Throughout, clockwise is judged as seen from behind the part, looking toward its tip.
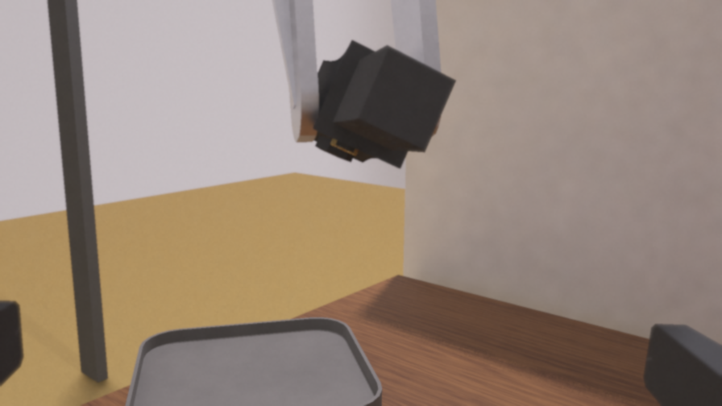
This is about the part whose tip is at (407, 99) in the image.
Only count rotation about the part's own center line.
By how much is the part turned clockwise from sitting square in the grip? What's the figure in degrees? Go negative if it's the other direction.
-25
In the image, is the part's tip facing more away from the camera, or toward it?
Toward
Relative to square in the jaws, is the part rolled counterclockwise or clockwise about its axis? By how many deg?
25° counterclockwise
